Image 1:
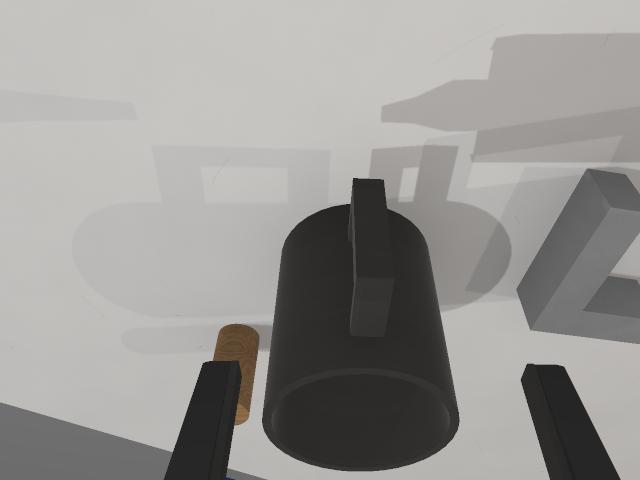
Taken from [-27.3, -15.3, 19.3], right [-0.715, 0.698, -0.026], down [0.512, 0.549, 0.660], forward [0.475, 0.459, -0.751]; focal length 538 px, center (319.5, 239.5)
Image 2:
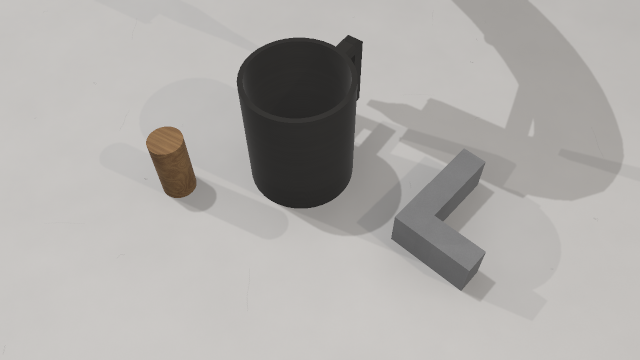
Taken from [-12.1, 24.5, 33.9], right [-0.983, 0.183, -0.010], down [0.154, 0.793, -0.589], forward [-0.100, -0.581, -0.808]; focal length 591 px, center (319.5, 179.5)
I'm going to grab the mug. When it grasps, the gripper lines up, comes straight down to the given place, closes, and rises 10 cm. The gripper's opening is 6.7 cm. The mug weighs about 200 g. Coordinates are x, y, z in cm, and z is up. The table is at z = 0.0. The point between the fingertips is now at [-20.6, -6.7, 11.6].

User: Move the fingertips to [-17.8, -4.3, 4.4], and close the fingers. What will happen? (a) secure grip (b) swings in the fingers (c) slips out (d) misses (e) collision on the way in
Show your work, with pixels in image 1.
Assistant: Open fingertips: [267, 266] and [441, 267]
Their height above the table: 4.4 cm
Way in: clear.
The fingers overlap it by 4.4 cm from their tips.
Width at the pads: 1.1 cm
Once gripped, the pads press on it head-on.
Weight: about 200 g
Center of mass: [357, 312], 3.1 cm horizontally from the middle of where it's gripped
The pads can hold that.
Answer: a

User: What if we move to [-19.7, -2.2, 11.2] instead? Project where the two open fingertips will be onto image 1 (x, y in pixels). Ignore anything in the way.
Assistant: [341, 437] and [573, 440]

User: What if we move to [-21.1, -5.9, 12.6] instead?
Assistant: [276, 410] and [573, 414]

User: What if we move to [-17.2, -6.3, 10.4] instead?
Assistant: [180, 386] and [411, 389]

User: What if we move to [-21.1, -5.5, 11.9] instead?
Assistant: [289, 390] and [569, 393]
